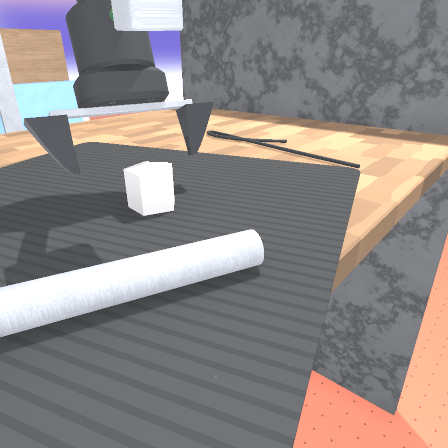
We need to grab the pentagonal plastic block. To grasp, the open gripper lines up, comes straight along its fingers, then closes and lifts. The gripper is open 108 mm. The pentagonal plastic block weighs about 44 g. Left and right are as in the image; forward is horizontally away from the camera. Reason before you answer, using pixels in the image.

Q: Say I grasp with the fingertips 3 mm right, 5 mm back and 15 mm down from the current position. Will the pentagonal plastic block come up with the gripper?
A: Open fingertips: (84, 191) and (192, 170)
Their height above the table: 20 mm
Way in: clear.
The fingers overlap it by 17 mm from their tips.
They meet a corner or a slope.
That's too steep for friction to hold.
Answer: No.
